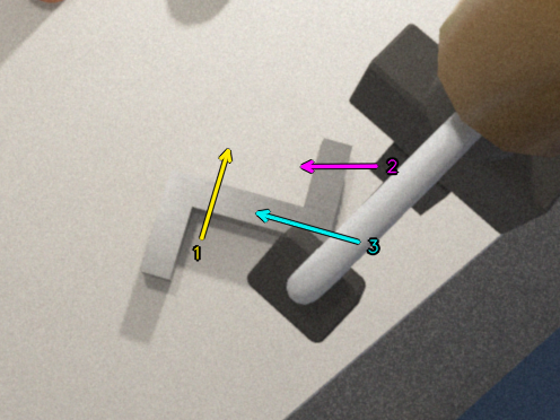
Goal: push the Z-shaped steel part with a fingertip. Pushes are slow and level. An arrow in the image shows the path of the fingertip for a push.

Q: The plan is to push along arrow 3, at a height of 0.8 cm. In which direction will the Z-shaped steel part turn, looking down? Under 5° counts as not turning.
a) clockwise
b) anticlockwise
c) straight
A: c
